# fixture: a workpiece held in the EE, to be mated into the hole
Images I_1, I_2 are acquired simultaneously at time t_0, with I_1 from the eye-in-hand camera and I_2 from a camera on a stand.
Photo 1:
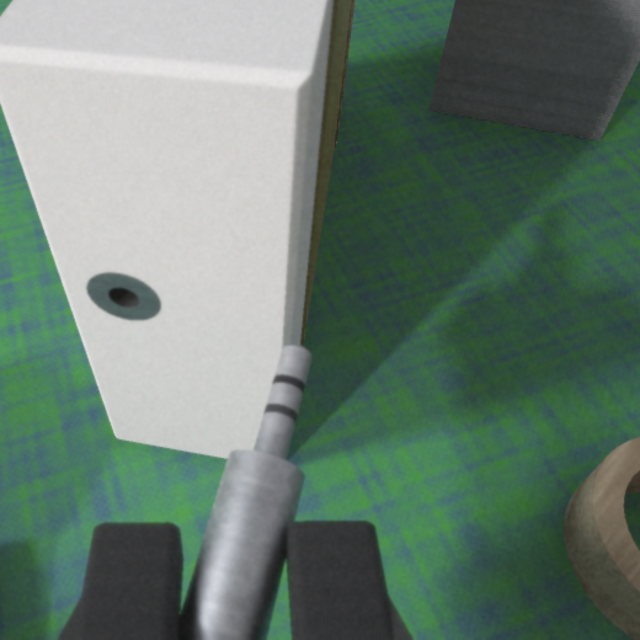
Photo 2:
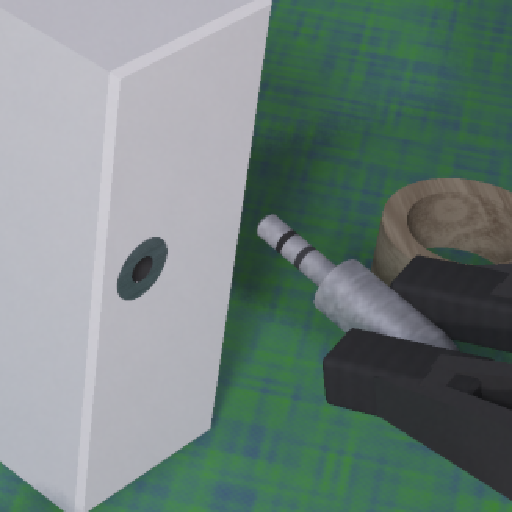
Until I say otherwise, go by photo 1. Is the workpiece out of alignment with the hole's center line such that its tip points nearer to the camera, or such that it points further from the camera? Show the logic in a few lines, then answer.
Tip at [298, 349]
20 mm back along its center line: [250, 524]
If it were straight, that would be at [270, 523]
The difference has a component of 8.3 px further from the camera
At about 3.81 px/mm, that's 8.3 / 3.81 = 2.2 mm
Its back end leans asin(2.2 / 20) = 6° that way, so its tip points nearer to the camera
Final answer: nearer
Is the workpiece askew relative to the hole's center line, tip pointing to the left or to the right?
right
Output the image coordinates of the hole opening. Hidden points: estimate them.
[123, 297]
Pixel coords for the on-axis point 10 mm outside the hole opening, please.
[97, 368]
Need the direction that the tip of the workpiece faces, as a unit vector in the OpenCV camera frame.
[0.29, -0.80, 0.53]
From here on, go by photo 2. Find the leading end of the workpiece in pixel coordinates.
[264, 223]
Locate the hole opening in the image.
[142, 268]
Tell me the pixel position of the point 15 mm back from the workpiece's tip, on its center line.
[342, 289]
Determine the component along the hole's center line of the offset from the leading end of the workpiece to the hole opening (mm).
2.5
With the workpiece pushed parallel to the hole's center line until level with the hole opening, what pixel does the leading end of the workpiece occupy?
[250, 214]
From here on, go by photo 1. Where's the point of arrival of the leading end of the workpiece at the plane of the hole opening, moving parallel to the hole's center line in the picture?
[300, 332]
